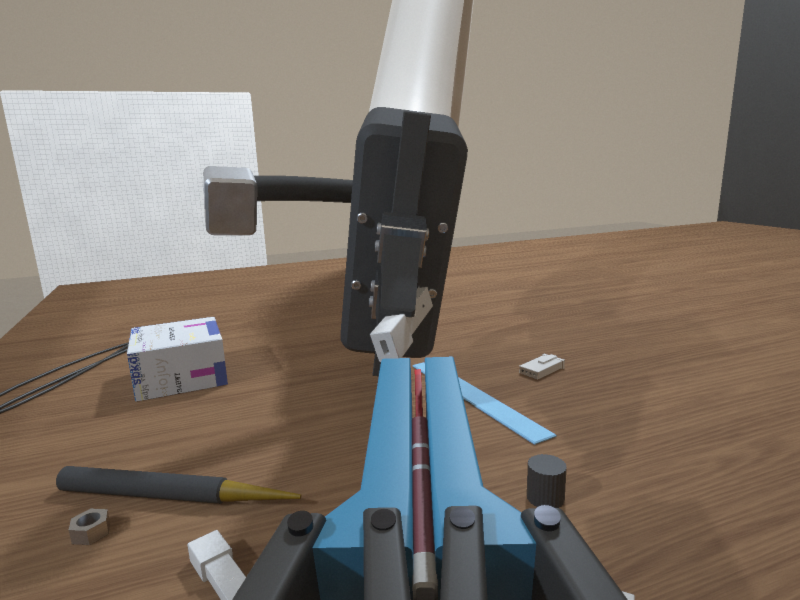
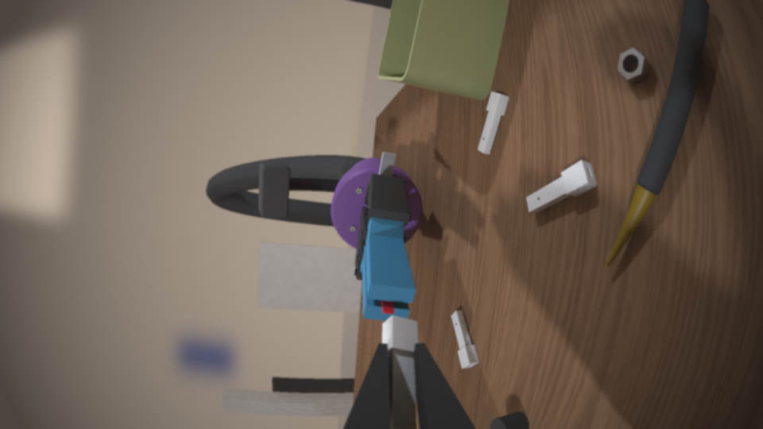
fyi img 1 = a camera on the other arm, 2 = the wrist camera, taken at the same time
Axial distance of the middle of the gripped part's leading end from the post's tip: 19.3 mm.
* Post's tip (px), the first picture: (418, 375)
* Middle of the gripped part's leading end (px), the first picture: (384, 347)
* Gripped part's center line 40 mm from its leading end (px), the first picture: (422, 299)
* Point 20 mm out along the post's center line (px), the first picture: (417, 343)
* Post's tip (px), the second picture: (388, 312)
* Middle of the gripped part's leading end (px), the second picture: (400, 322)
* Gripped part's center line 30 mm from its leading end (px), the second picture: (400, 397)
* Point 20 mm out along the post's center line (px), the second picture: (392, 343)
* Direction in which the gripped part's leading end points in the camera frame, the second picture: [0.02, -0.65, 0.76]
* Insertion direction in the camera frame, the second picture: [-0.05, -0.35, 0.93]
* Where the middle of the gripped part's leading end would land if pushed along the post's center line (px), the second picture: (395, 293)
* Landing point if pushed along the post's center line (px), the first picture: (382, 378)
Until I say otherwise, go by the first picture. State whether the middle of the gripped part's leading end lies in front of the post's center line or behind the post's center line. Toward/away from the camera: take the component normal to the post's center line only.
Behind
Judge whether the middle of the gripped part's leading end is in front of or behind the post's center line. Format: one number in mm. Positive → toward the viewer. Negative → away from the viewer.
-1.4
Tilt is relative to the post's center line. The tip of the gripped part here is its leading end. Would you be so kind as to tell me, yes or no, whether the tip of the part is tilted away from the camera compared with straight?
Yes
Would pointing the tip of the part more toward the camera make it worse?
No
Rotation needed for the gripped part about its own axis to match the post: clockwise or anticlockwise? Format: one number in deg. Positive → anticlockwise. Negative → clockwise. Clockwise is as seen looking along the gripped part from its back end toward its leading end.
15
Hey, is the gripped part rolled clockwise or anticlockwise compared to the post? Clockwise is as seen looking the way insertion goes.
Clockwise
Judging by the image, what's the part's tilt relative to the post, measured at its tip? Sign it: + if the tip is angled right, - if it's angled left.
-20°
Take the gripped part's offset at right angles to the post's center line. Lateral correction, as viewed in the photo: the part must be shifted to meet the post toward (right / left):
Right
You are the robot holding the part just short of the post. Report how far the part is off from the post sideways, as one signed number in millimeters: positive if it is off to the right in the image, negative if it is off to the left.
-10.9 mm
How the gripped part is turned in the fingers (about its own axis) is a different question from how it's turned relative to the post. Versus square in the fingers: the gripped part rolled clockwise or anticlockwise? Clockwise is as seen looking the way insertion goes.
Clockwise
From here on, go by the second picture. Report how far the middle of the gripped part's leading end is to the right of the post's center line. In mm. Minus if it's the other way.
4.1
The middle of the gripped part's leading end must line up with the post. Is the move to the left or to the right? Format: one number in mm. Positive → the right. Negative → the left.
-4.1
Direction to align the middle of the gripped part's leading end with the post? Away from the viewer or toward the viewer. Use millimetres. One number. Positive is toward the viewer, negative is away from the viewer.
-10.2
